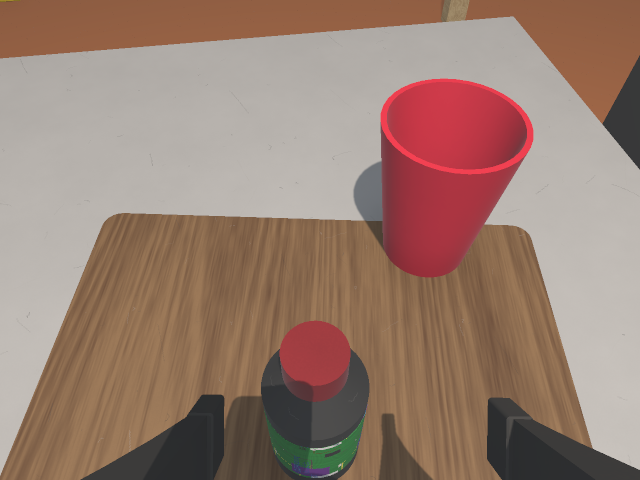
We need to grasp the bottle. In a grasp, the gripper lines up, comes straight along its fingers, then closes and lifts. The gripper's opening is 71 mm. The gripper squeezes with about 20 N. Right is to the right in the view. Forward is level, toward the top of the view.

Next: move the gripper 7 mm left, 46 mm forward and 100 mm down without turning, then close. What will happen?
It's held firmly, and lifts cleanly.

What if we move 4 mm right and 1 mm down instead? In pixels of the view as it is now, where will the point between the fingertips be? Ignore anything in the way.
[370, 428]

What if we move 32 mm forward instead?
[350, 322]

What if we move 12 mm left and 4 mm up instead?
[311, 422]
